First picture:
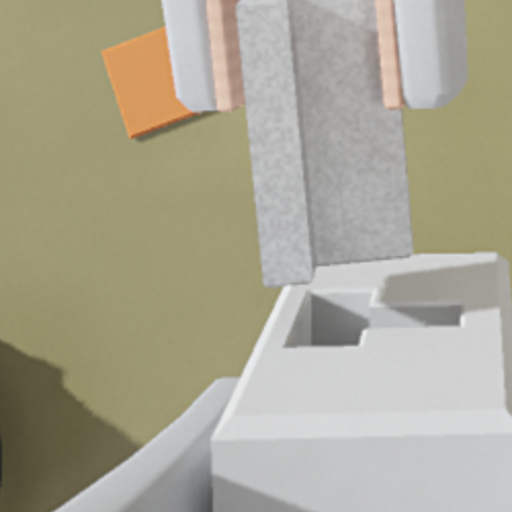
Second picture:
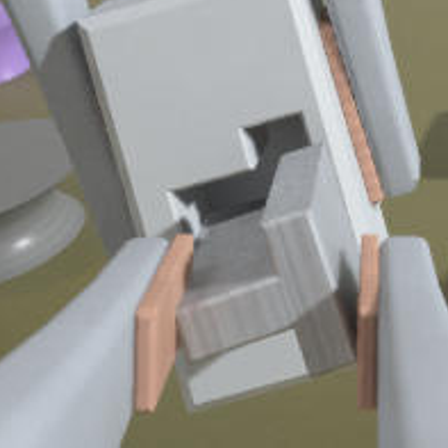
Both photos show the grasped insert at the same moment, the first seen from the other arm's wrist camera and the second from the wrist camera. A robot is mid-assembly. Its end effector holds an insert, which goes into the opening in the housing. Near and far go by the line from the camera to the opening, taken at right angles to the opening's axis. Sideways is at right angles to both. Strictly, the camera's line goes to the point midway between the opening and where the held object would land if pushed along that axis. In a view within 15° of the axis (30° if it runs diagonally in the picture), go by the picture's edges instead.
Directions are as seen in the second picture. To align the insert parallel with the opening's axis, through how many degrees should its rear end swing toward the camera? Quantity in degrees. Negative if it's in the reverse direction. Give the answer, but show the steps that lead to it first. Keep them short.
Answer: If it were straight, the insert would be seen about 20° from end-on
It's seen about 15° from end-on
Its rear end leans 20 - 15 = 5° toward the camera, so its tip points away from the camera
=> -5
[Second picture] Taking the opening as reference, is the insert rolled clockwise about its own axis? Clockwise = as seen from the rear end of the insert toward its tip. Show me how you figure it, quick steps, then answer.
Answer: Across its tip, its midline runs from (221, 246) to (339, 204)
Matched to the opening, that would run from (220, 243) to (340, 207)
So it's rolled about 3° counterclockwise
=> no
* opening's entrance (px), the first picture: (380, 314)
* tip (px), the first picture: (343, 257)
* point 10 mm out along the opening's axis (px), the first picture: (379, 235)
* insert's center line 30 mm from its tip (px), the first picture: (321, 22)
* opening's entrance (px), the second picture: (249, 203)
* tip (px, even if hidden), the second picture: (280, 225)
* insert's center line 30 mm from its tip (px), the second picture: (261, 299)
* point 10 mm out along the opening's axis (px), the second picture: (238, 228)
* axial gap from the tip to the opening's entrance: 6.7 mm
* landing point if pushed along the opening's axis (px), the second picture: (286, 209)
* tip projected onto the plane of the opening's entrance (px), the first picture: (344, 309)
